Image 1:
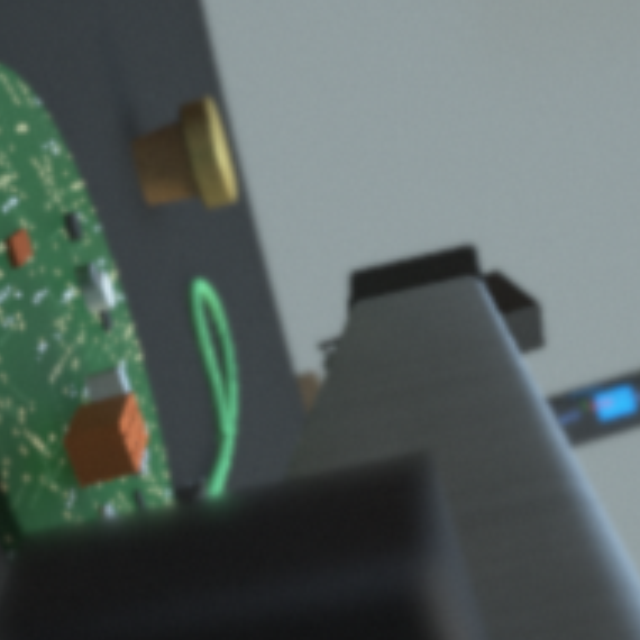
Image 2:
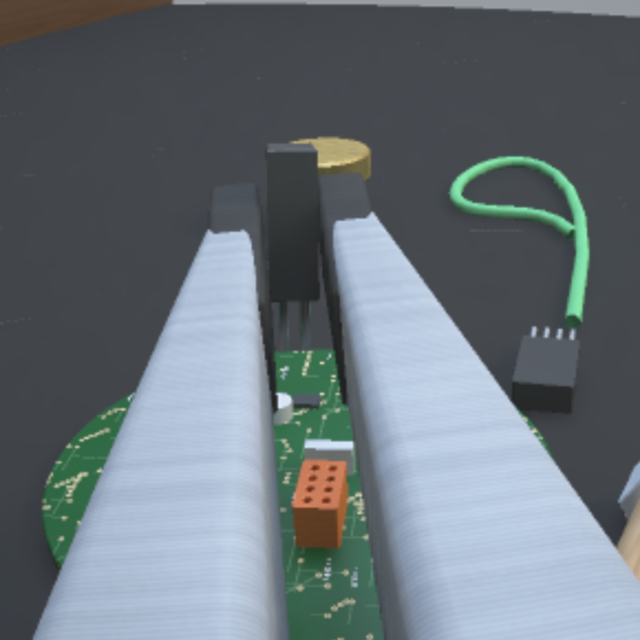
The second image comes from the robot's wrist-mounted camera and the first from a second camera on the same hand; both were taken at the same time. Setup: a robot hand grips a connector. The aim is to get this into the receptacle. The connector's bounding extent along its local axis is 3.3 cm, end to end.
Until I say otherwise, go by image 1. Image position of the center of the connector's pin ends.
x=330, y=371
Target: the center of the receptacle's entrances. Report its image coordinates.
x=134, y=430
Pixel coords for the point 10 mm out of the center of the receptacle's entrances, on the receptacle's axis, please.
x=193, y=414
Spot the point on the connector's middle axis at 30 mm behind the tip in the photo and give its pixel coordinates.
x=505, y=312
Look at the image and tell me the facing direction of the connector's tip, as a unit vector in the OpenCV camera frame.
[-0.90, 0.31, -0.31]
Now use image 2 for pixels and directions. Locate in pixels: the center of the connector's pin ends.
x=294, y=340
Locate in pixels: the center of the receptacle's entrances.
x=319, y=483
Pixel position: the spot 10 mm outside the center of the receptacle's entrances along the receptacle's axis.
x=317, y=440
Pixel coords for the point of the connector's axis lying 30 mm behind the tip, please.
x=290, y=165
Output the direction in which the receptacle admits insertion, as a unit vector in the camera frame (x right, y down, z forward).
[0.04, 0.93, 0.36]
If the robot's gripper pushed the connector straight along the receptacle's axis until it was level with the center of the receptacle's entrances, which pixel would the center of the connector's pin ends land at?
x=305, y=496
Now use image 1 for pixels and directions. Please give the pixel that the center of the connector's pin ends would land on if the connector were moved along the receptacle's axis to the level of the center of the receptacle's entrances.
x=127, y=427
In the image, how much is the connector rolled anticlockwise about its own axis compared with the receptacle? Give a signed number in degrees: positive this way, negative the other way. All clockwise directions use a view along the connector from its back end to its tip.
+11
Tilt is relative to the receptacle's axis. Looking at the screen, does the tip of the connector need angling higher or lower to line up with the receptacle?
Higher
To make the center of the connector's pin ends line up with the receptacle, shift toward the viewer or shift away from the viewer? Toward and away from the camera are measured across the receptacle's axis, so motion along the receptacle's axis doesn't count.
Away
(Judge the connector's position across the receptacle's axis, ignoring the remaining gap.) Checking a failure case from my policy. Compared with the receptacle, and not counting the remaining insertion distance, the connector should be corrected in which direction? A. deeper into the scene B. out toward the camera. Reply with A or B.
A
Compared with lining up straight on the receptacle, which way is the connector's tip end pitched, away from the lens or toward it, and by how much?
Toward the lens, 11°
